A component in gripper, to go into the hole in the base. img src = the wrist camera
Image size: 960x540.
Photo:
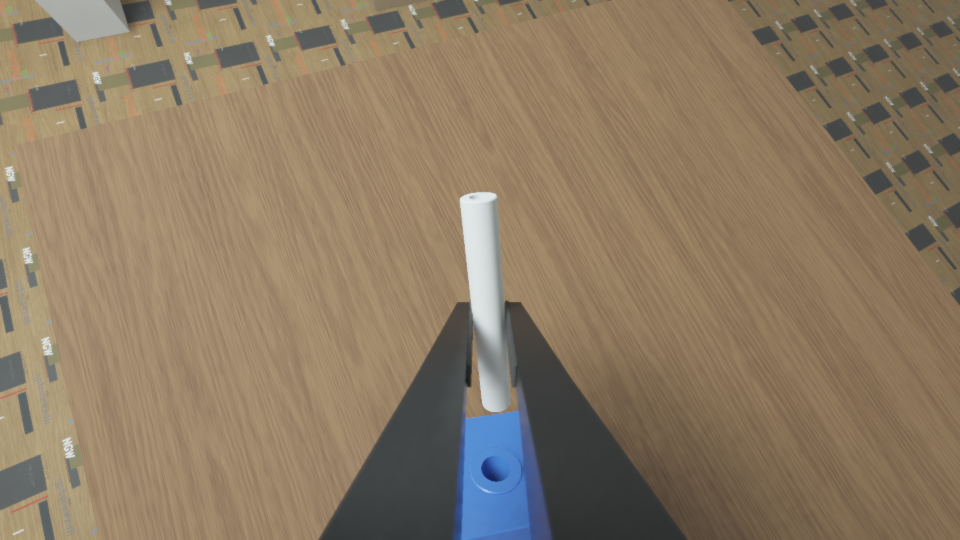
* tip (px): [496, 401]
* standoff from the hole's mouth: 30.1 mm
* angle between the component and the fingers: 89°
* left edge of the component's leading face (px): [482, 401]
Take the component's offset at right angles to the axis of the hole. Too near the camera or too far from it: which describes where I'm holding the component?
Too far from it.
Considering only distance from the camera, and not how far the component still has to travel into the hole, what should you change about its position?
Move it closer to the camera
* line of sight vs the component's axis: 45°
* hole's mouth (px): [495, 468]
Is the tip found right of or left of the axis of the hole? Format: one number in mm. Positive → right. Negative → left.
-0.4
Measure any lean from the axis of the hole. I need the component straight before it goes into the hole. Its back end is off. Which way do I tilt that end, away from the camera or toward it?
Away from the camera.
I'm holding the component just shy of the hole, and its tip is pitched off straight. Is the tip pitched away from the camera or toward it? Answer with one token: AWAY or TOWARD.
AWAY
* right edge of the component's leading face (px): [510, 400]
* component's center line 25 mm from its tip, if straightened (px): [497, 343]
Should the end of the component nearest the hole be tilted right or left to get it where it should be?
left
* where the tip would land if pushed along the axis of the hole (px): [495, 459]
